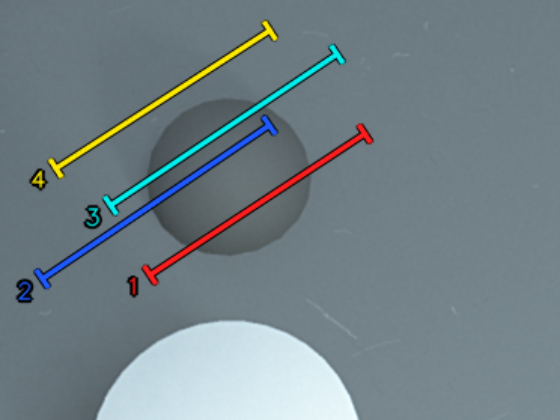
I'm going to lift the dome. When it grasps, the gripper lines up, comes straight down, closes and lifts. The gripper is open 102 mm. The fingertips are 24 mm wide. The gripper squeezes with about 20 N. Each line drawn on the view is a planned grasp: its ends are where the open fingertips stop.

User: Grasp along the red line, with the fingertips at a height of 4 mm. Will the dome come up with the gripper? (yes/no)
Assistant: yes
